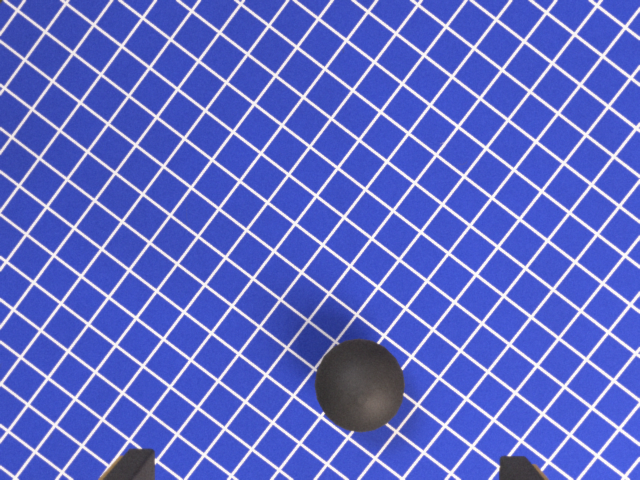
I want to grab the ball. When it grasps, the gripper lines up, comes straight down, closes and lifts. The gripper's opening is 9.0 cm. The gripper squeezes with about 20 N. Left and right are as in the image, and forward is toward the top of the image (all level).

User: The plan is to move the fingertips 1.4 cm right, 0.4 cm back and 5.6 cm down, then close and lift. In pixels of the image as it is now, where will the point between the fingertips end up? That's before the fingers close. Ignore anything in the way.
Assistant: (363, 411)

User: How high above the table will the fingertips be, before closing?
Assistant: 4.1 cm

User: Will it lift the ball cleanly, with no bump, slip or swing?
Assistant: No
